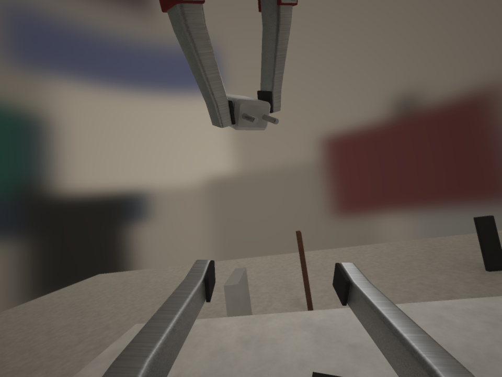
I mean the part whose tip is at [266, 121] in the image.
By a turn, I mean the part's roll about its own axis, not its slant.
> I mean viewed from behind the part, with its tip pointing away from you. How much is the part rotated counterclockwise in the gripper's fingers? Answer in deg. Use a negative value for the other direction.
14.3
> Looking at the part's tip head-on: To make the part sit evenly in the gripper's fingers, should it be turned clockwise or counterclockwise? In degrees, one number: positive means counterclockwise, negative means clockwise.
14.3
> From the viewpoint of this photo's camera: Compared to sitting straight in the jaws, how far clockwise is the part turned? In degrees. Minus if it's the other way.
14.3
